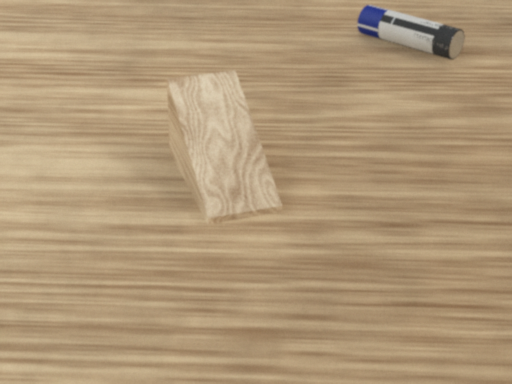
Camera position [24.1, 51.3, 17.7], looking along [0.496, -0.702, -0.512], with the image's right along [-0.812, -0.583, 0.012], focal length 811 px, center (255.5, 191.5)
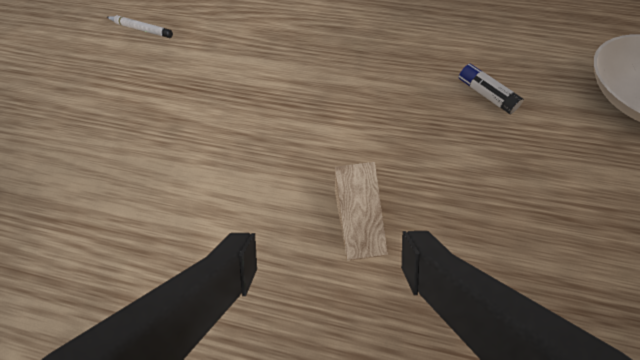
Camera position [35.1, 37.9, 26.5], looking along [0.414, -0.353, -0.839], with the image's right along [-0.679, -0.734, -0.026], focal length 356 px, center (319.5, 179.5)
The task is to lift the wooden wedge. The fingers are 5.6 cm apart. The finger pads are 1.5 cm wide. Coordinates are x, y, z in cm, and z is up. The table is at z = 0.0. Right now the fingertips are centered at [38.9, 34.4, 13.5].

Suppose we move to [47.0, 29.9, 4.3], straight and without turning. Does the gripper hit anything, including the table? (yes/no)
no

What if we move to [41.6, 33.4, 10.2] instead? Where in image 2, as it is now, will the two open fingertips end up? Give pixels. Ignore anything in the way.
[250, 225] and [361, 224]

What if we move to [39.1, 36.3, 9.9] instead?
[234, 304] and [358, 303]

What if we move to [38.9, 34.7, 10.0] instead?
[263, 284] and [384, 283]

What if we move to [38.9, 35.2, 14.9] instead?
[230, 250] and [393, 249]

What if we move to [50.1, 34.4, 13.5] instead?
[125, 102] and [233, 100]

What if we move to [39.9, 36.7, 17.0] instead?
[151, 232] and [342, 230]

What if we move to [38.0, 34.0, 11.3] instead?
[284, 279] and [415, 278]
